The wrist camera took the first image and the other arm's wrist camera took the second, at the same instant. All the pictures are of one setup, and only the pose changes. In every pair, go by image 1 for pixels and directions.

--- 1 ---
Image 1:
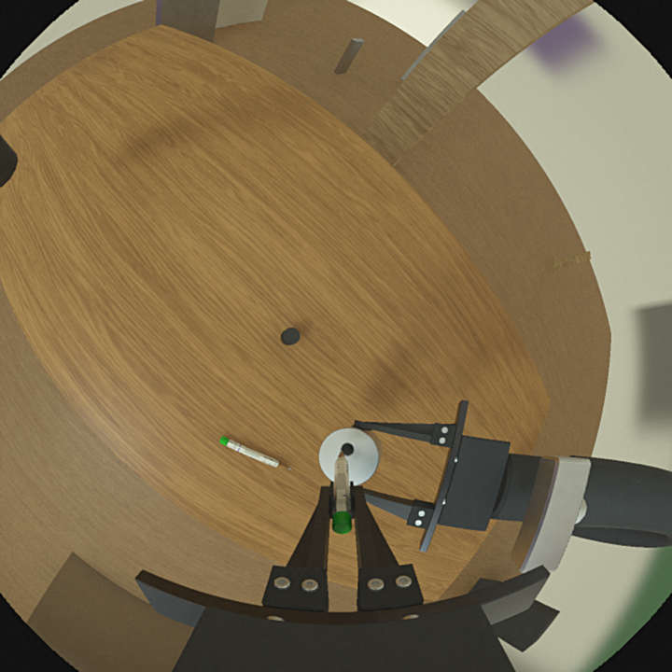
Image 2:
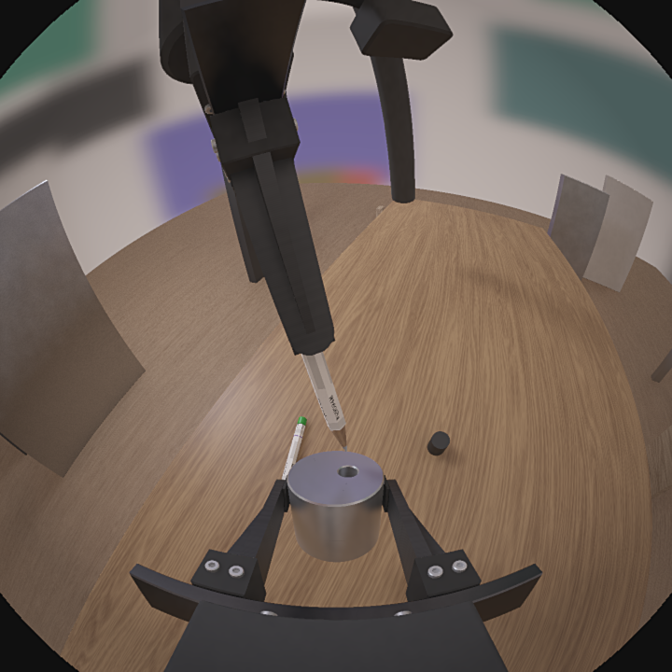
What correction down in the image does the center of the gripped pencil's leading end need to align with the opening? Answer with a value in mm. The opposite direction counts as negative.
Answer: -0.1
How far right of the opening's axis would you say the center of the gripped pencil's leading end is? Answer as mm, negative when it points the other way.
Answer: -2.3
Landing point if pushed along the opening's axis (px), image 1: (344, 449)

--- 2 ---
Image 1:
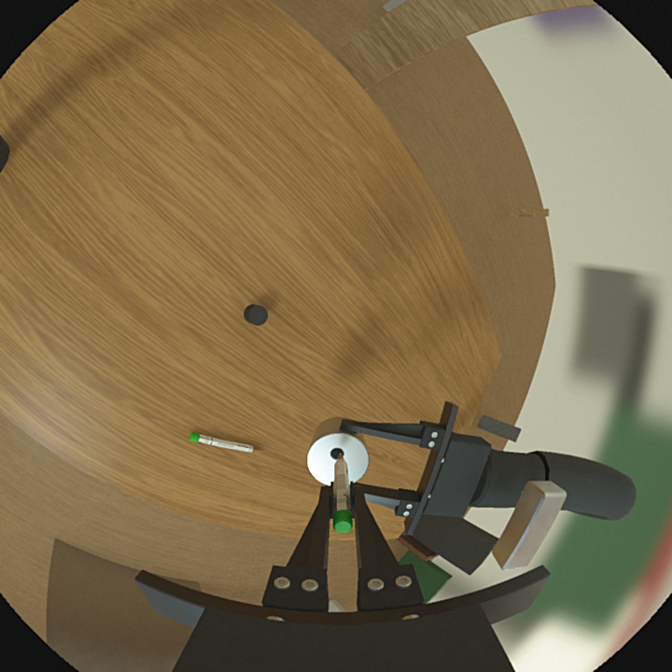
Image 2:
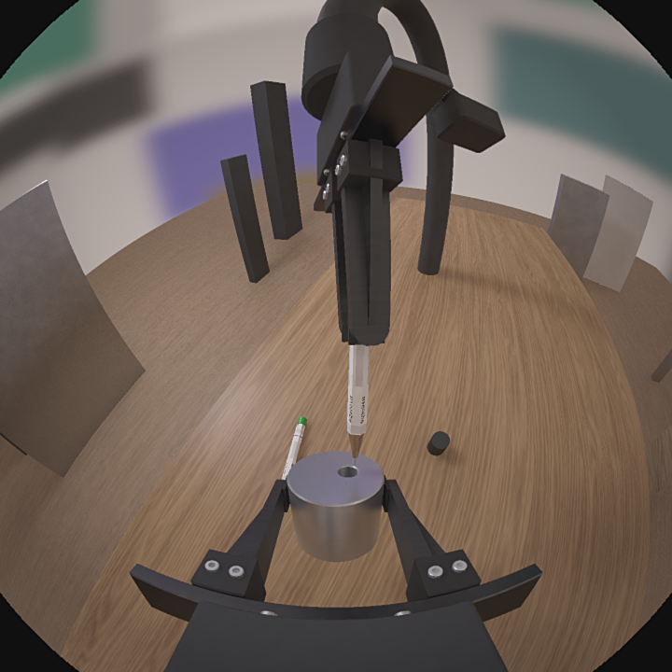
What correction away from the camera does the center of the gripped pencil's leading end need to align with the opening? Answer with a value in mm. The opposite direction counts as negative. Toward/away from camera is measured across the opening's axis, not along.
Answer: 2.7
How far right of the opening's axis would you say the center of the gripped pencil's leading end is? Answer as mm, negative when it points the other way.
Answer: 2.6
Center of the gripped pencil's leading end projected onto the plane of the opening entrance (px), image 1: (340, 450)

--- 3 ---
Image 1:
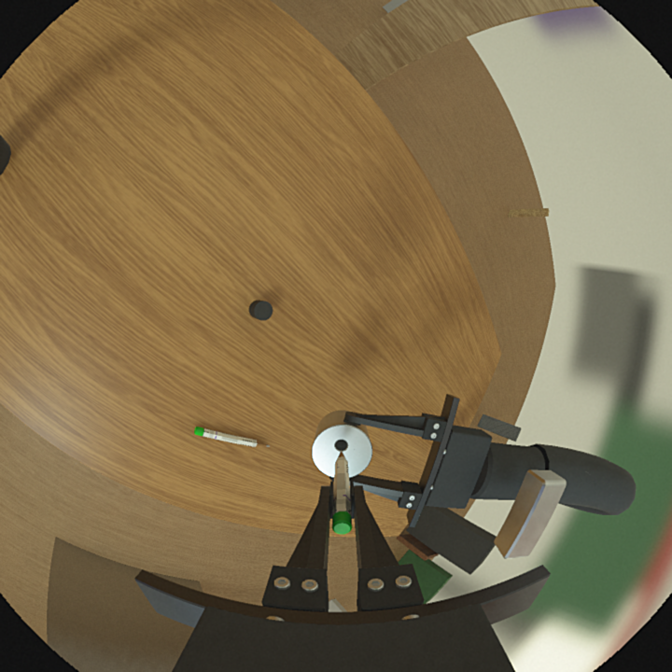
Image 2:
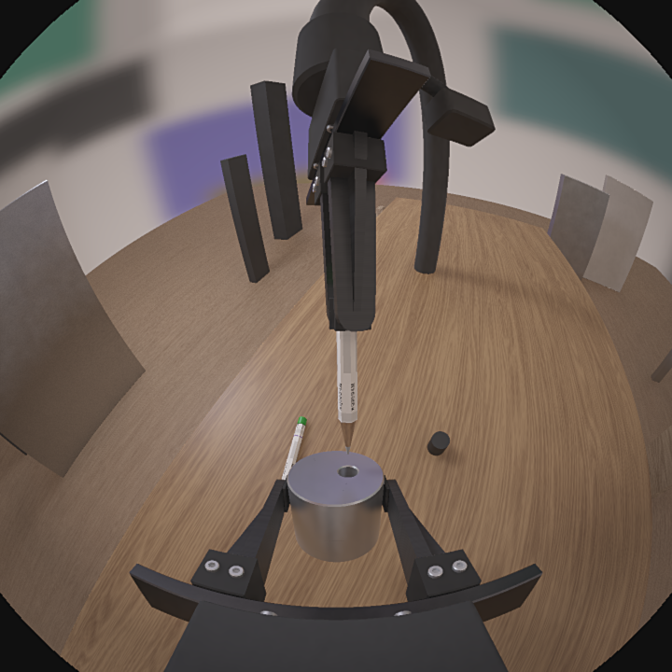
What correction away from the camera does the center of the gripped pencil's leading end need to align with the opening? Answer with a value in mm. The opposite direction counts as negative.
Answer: 0.0
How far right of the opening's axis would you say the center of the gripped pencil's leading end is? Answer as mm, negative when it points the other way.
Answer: 0.0
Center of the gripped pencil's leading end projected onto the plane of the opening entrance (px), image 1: (341, 445)

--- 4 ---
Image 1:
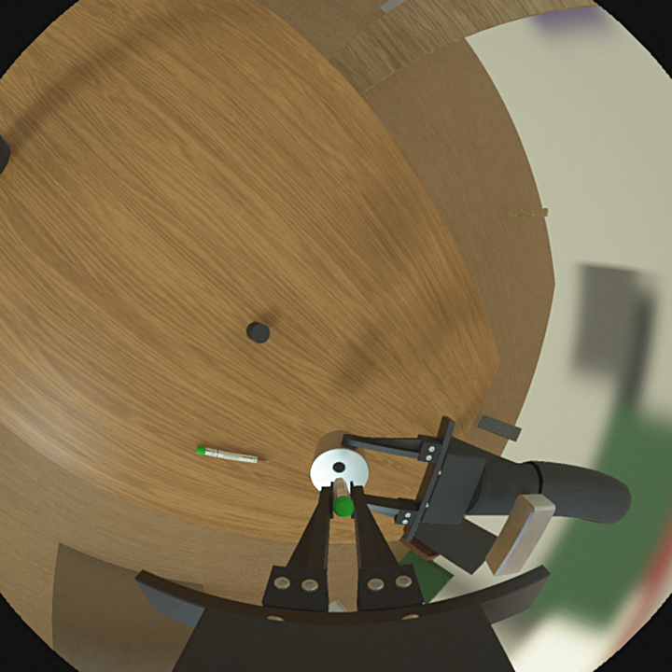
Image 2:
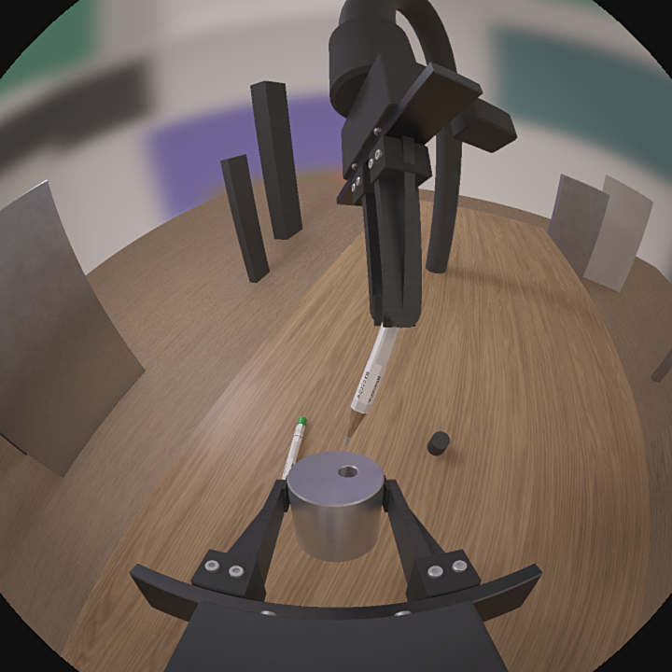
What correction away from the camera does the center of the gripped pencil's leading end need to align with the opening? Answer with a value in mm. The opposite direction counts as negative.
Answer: -1.4
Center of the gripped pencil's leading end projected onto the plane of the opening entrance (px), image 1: (339, 469)

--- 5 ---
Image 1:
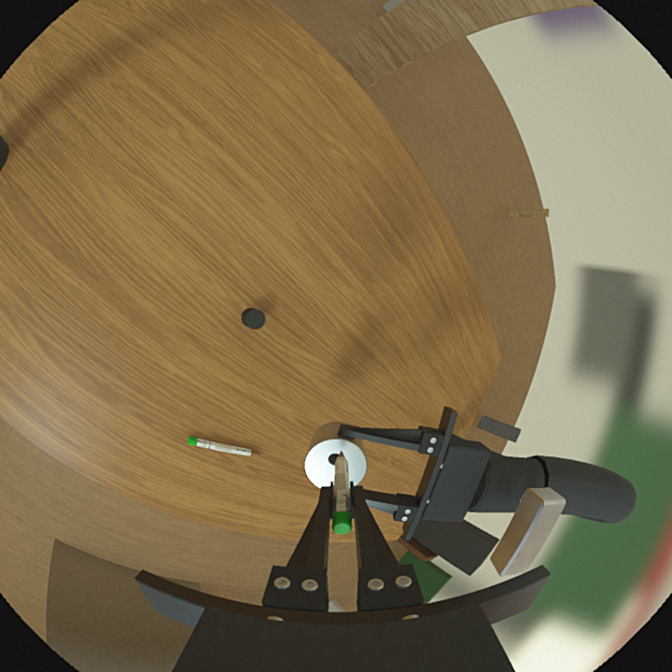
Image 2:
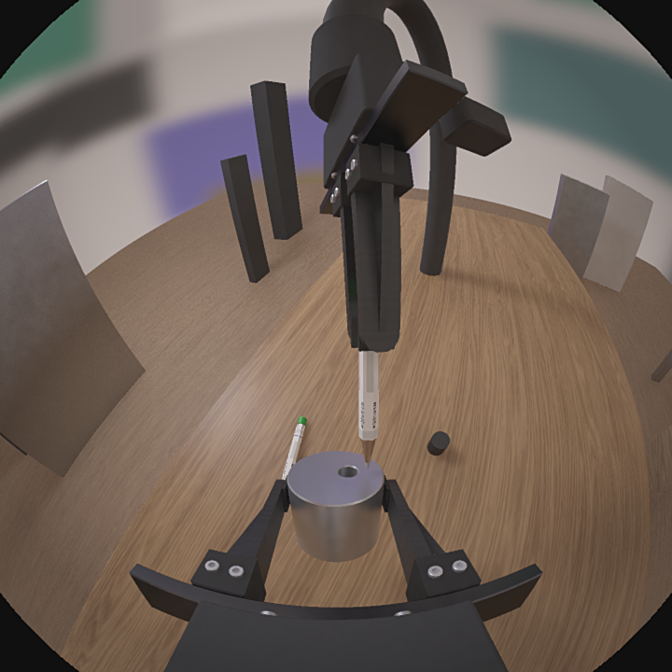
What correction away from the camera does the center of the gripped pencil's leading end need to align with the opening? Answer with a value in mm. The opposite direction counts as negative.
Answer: 8.7
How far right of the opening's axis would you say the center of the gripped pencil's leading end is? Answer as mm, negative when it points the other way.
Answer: 4.7
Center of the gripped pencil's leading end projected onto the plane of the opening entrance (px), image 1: (341, 449)
